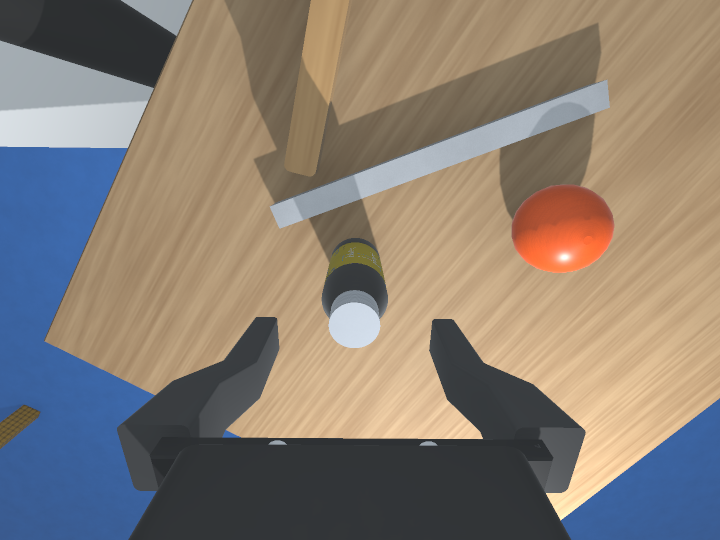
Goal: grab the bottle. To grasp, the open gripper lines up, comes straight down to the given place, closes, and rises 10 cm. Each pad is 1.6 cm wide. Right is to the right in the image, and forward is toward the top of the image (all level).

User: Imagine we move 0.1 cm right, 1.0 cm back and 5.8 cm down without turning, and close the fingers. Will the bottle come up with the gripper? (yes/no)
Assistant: yes

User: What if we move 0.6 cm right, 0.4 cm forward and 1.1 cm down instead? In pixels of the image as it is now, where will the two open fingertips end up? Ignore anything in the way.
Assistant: (296, 313) and (439, 315)

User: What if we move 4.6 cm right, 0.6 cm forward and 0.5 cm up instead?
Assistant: (388, 327) and (547, 329)

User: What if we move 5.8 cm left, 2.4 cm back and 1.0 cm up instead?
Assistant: (137, 399) and (292, 400)

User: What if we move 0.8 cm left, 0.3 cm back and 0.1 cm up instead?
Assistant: (259, 341) and (411, 343)
